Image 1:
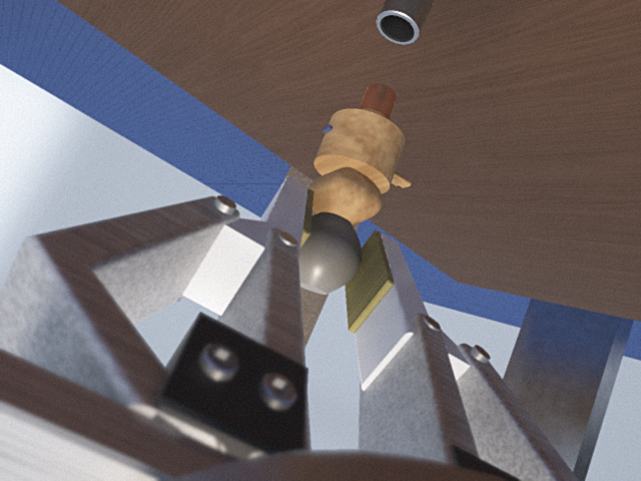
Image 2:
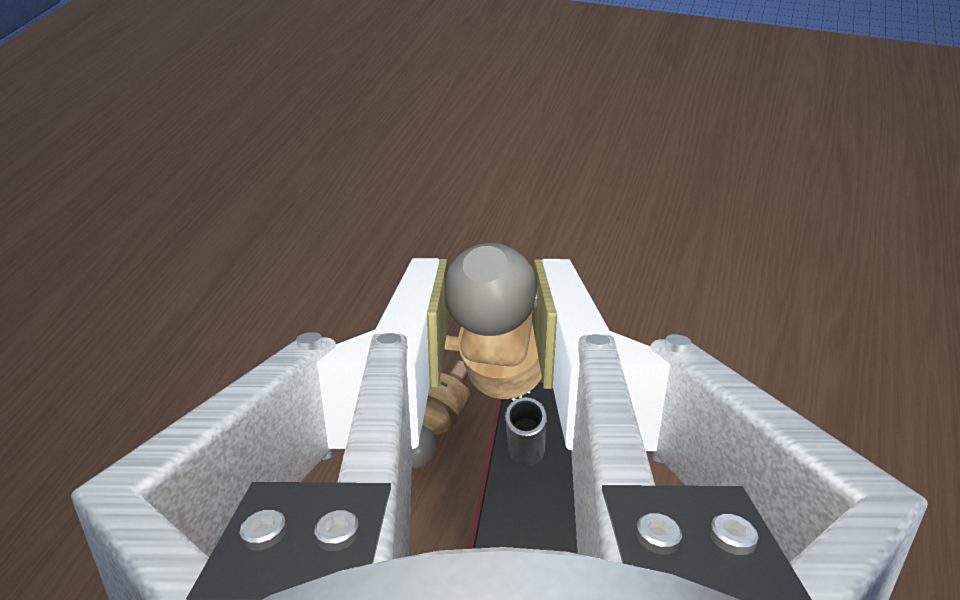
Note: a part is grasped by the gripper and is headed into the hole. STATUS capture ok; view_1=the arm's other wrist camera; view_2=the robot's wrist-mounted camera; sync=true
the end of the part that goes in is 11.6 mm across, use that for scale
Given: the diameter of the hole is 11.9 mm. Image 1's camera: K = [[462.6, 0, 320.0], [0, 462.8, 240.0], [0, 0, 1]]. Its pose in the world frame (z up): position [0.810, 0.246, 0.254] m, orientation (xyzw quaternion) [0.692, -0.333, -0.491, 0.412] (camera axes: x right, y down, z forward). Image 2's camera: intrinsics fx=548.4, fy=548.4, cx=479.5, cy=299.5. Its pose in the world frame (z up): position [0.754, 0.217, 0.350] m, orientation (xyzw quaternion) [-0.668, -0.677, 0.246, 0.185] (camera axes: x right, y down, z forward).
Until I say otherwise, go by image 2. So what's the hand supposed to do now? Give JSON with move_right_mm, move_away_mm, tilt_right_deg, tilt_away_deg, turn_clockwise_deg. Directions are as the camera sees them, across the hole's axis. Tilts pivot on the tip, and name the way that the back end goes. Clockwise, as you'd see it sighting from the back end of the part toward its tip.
{"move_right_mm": 5.5, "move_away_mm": -4.6, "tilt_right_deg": 3, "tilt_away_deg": 4, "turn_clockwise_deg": 0}
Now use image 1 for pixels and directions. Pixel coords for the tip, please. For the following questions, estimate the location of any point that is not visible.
[381, 93]
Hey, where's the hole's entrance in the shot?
[397, 29]
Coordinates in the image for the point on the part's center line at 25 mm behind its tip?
[359, 153]
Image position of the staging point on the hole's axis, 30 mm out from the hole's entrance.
[364, 99]
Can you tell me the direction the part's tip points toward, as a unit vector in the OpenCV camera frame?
[0.34, -0.91, 0.24]
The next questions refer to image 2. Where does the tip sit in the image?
[509, 379]
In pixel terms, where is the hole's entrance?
[525, 415]
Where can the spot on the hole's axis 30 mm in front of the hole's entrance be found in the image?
[524, 380]
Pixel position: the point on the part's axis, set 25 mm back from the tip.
[503, 350]
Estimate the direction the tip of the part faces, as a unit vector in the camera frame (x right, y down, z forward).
[0.13, 0.51, 0.85]
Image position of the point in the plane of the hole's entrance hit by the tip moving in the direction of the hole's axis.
[511, 405]
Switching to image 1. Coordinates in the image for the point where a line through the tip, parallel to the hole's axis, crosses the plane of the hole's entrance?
[404, 43]
